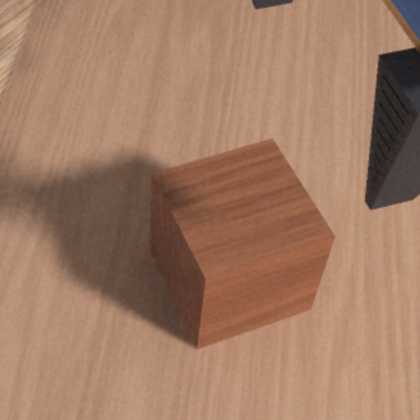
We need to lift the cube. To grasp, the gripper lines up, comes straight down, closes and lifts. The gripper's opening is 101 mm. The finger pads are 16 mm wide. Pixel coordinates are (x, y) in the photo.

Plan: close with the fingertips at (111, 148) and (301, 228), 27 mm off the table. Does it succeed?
No
